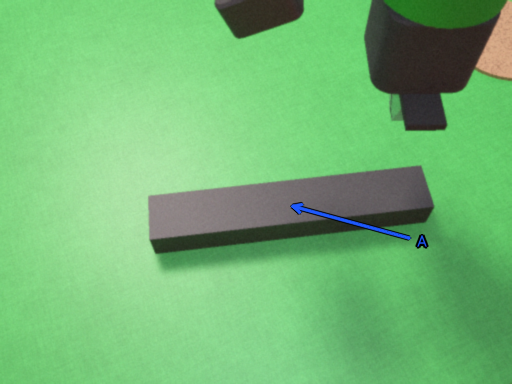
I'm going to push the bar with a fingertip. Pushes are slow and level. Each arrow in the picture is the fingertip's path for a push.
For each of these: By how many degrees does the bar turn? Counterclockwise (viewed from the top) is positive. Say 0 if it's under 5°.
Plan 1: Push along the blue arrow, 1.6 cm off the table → 15
